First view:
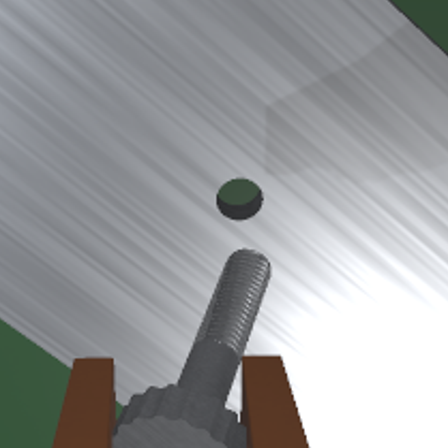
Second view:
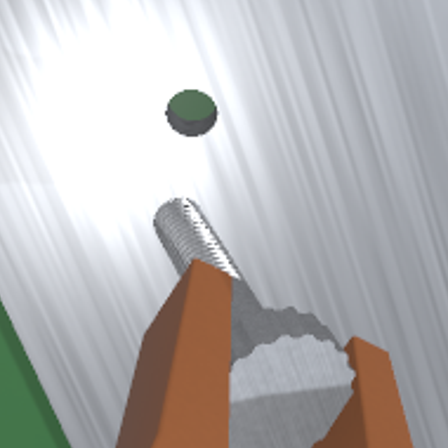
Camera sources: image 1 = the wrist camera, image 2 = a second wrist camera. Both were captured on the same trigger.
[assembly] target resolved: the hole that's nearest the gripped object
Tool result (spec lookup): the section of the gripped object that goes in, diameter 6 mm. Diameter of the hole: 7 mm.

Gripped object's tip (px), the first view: [249, 266]
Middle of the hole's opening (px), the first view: [239, 199]
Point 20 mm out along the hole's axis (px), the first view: [249, 264]
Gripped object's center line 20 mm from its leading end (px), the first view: [210, 370]
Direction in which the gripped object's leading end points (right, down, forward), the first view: [0.28, -0.55, 0.79]
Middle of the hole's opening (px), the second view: [191, 113]
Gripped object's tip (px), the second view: [177, 218]
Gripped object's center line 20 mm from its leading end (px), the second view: [231, 311]
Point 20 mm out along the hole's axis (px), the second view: [185, 182]
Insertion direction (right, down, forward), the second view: [-0.01, -0.43, 0.90]
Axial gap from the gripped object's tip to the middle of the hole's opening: 24.9 mm
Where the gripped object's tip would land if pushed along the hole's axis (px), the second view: [185, 128]
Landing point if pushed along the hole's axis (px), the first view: [237, 185]

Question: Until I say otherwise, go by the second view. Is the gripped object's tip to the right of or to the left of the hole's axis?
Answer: Left

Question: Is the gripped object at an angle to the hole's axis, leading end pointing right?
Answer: No

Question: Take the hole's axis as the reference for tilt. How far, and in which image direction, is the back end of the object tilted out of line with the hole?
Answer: 19° to the right

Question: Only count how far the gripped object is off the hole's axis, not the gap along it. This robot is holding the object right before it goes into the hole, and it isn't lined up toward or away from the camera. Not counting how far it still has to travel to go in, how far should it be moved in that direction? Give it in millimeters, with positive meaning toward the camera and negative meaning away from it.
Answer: +2.3 mm

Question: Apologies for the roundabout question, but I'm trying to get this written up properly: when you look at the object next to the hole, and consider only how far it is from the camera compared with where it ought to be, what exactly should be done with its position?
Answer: Move it closer to the camera
